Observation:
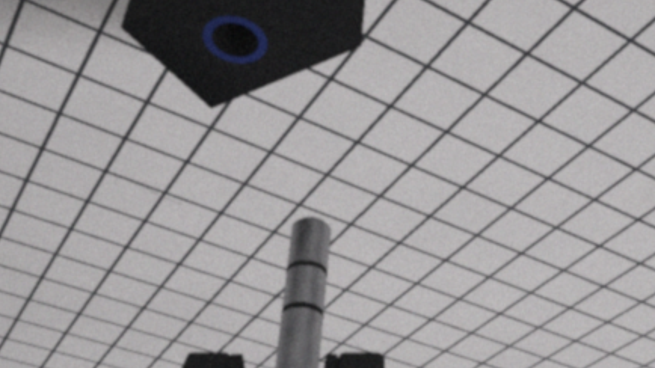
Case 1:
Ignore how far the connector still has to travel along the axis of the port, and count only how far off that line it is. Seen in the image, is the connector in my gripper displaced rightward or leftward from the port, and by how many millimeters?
Rightward, 15.9 mm
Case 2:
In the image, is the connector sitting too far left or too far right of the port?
Right
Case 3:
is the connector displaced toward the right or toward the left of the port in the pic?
toward the right
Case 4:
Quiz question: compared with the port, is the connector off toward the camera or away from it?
Away from it
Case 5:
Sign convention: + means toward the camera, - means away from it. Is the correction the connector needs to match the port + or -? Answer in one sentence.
The correction is +.
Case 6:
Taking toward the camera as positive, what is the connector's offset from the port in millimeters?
-22.2 mm
